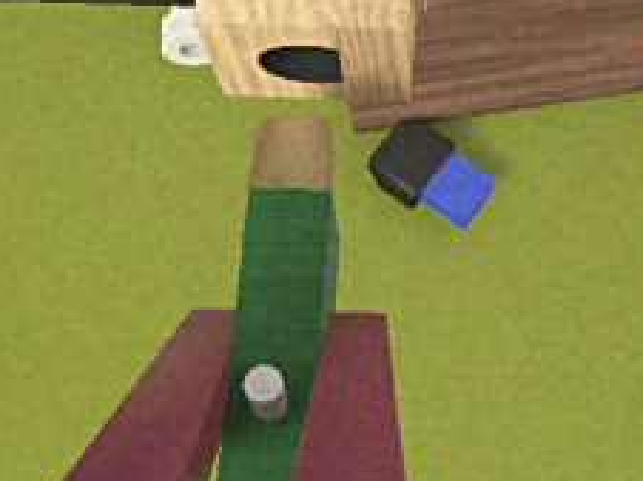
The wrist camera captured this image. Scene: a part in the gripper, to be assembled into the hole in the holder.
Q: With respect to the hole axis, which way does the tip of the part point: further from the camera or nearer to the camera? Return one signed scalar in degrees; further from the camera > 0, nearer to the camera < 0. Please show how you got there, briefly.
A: If it were straight, the part would be seen about 72° from end-on
It's seen about 65° from end-on
Its tail end leans 72 - 65 = 7° nearer to the camera, so its tip points further from the camera
Final answer: 7

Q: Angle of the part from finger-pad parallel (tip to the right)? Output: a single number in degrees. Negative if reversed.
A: 0

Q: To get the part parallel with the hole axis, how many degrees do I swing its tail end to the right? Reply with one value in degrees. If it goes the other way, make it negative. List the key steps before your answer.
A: Tip at (303, 135)
30 mm back along its center line: (283, 363)
If it were straight, that would be at (283, 370)
The difference has a component of 0.2 px to the left
At about 8.42 px/mm, that's 0.2 / 8.42 = 0.0 mm
Its tail end leans asin(0.0 / 30) = 0° that way
Final answer: 0

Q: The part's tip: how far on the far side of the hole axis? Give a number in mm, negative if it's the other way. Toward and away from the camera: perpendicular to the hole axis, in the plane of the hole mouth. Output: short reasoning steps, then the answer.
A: Tip at (303, 135), hole at (310, 64)
Gap along the axis ≈ 10.0 mm
Pushed straight in, it lands at (310, 63)
Its miss has a component of 1.0 px nearer to the camera
Scale that way ≈ 2.68 px/mm
Offset = 1.0 / 2.68 = 0.4 mm
Final answer: -0.4

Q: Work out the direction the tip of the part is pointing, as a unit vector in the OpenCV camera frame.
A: [0.01, -0.87, 0.50]

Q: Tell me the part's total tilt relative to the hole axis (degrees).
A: 7°
